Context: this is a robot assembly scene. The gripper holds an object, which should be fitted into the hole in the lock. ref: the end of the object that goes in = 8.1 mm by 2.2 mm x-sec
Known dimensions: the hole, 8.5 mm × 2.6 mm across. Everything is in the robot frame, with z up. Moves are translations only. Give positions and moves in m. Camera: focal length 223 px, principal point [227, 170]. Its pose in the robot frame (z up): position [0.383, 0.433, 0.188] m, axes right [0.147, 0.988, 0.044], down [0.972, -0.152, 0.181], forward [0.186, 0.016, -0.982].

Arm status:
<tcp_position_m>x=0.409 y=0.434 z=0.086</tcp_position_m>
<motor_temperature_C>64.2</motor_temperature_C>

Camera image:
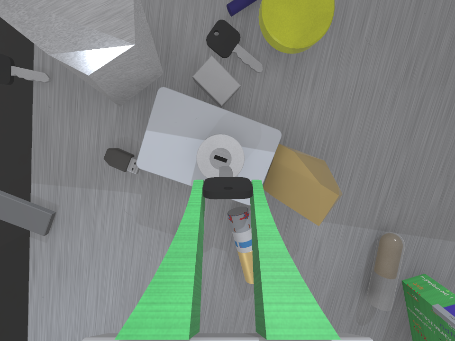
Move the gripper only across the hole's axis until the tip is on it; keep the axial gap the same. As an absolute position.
x=0.404 y=0.432 z=0.086
